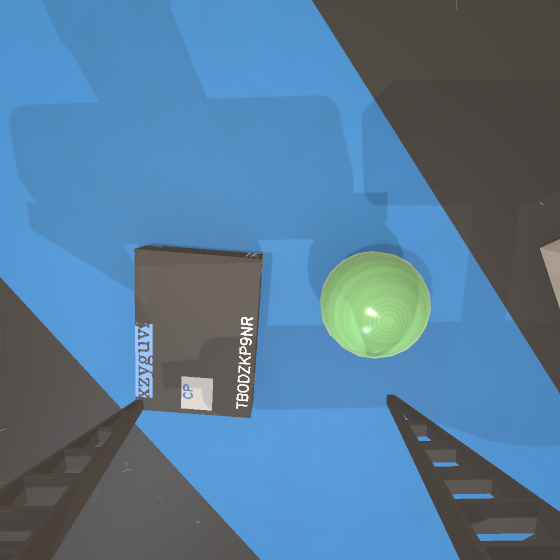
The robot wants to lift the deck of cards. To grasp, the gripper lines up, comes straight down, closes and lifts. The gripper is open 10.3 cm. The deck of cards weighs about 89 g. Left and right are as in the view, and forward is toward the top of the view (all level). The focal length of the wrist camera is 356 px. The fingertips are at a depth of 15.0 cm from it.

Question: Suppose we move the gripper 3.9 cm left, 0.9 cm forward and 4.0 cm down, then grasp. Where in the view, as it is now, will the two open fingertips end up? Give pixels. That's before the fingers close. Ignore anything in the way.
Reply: [97, 346] and [292, 341]

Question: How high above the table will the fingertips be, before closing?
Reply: 2.4 cm

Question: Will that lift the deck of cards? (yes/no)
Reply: no

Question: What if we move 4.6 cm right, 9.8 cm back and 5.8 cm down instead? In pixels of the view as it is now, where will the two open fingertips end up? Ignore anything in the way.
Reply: [262, 491] and [423, 489]

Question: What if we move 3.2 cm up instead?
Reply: [107, 456] and [413, 450]

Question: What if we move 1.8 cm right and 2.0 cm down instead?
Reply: [195, 381] and [412, 376]
